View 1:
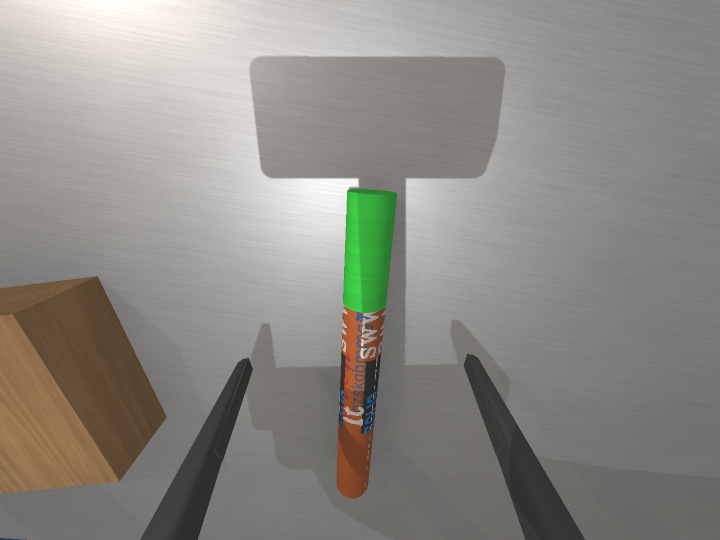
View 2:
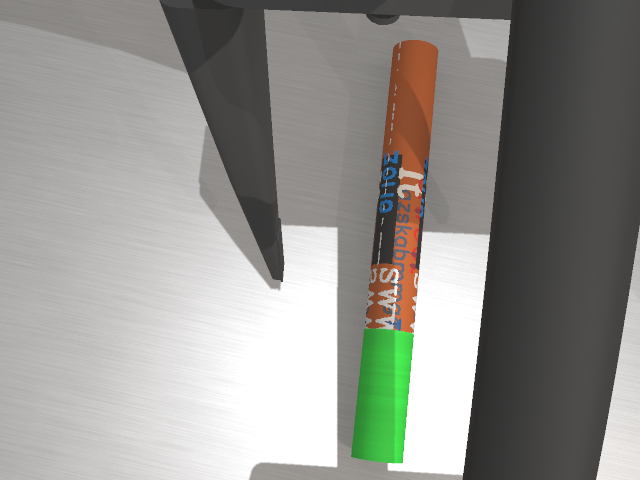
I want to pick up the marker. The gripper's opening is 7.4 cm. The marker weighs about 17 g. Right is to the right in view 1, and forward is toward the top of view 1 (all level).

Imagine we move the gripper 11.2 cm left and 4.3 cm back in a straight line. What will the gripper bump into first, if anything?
The block
